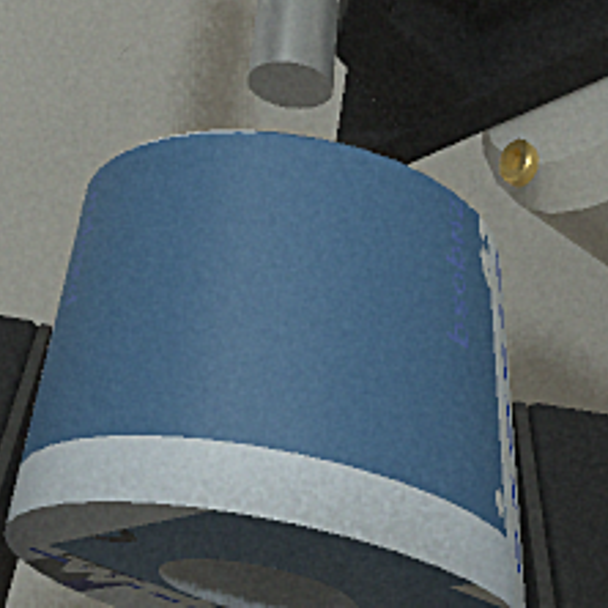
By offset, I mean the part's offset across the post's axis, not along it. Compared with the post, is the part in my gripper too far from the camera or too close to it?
It's too close to the camera.
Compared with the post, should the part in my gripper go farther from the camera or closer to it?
It should go farther from the camera.
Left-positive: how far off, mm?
-0.8 mm
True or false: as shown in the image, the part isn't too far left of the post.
True
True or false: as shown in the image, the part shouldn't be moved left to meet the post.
False
